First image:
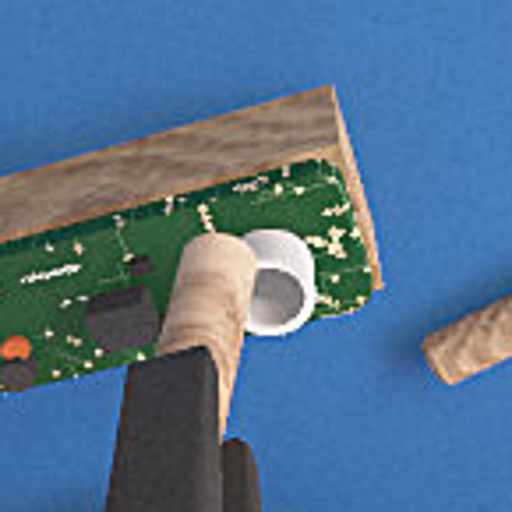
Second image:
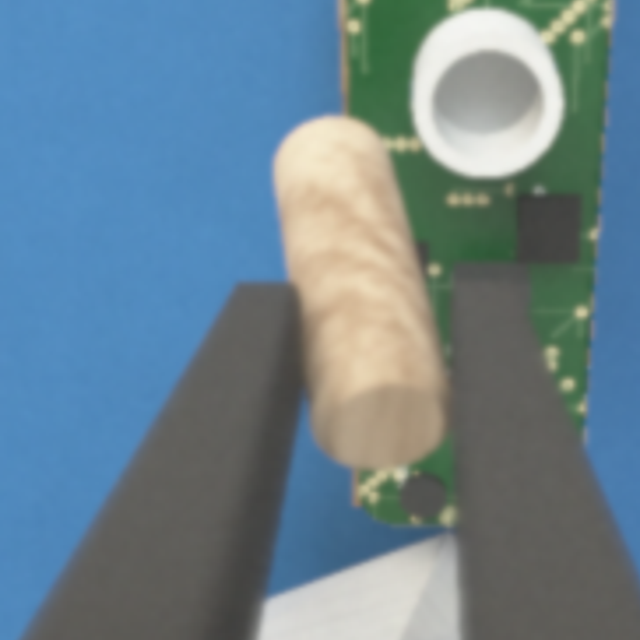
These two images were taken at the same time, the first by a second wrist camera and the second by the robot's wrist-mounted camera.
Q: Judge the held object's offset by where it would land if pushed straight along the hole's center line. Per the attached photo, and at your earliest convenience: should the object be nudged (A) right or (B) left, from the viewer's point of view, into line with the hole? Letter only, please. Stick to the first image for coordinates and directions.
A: A

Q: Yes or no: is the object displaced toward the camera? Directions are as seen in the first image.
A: Yes

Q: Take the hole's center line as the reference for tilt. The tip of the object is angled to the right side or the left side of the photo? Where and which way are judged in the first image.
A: It is angled to the right side.

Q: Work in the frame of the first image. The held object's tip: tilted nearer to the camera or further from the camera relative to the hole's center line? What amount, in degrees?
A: nearer, 12°

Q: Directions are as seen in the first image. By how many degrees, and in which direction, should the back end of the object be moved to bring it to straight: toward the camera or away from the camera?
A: 12°, toward the camera

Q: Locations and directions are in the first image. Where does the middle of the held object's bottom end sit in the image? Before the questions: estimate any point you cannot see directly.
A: (221, 254)

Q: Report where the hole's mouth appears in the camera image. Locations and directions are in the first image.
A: (269, 298)

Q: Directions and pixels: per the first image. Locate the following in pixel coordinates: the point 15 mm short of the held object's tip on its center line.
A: (204, 324)

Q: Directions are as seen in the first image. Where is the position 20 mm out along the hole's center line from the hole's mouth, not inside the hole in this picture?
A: (270, 371)

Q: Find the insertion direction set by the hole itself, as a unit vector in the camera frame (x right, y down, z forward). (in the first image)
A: [0.05, -0.53, 0.85]

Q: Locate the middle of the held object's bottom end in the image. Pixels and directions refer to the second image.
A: (330, 162)

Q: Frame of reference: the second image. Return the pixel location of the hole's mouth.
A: (487, 106)

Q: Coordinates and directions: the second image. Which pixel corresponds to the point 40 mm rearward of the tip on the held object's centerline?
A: (385, 422)

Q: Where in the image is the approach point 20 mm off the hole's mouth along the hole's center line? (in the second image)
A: (497, 170)

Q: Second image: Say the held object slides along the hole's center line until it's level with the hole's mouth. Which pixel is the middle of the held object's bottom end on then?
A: (335, 133)

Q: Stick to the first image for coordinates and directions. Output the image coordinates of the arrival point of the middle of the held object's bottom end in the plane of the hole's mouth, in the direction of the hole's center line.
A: (223, 224)

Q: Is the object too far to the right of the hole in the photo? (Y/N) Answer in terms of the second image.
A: N

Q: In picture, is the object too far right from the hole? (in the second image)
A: No
